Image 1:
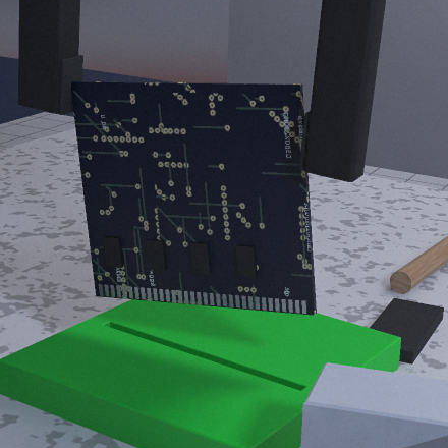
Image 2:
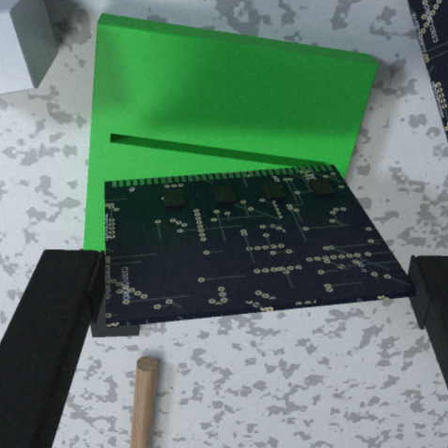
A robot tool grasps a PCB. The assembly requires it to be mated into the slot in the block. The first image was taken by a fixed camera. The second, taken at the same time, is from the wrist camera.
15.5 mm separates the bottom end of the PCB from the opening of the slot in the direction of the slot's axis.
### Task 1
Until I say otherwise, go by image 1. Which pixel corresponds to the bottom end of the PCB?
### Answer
(202, 304)
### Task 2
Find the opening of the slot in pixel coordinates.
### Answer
(200, 353)
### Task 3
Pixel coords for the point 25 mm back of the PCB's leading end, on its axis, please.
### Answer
(194, 219)
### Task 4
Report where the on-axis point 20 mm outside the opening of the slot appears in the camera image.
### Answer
(201, 289)
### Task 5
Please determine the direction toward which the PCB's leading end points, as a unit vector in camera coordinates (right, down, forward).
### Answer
[0.03, 0.97, 0.26]
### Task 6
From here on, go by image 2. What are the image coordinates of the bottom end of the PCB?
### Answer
(221, 174)
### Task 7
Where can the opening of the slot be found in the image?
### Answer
(221, 152)
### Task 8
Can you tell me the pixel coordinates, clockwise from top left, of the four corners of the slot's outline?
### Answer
(111, 133), (329, 163), (327, 171), (110, 142)
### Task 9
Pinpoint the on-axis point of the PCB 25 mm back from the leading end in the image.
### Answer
(236, 218)
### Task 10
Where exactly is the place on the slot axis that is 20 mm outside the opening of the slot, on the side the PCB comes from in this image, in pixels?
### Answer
(223, 182)
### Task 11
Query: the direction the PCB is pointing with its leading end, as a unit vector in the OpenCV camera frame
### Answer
[-0.15, -0.53, 0.84]
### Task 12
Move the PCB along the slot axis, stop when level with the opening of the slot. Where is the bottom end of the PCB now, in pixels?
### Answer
(220, 152)
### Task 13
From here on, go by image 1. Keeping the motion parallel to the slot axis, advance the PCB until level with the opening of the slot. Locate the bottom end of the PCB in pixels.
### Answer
(201, 354)
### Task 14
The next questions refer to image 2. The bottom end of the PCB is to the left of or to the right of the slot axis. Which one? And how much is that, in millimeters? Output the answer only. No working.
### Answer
0 mm
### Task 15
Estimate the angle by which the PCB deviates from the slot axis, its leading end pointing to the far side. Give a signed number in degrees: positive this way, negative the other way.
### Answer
-1
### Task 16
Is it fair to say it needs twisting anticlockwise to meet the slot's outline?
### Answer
No
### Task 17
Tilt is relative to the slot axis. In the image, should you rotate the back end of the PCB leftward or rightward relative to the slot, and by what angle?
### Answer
Leftward, 7°
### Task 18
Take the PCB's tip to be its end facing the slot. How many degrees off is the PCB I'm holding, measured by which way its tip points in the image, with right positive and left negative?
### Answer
-7°
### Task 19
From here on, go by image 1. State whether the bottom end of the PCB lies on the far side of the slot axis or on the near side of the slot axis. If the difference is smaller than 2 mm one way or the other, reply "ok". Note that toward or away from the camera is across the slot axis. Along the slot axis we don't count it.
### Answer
ok
